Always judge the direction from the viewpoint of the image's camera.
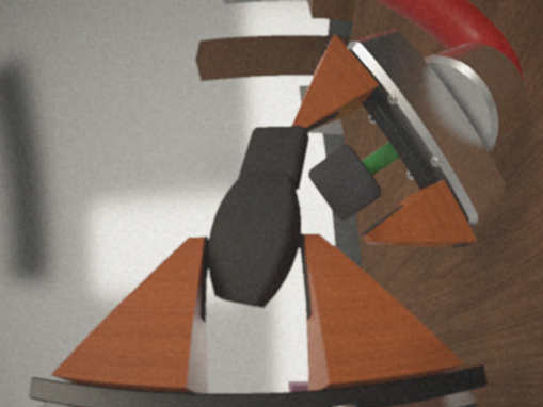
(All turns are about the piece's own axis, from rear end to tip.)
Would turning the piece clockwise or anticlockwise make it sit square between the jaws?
clockwise
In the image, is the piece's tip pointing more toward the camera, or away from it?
away
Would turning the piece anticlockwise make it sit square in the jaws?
no
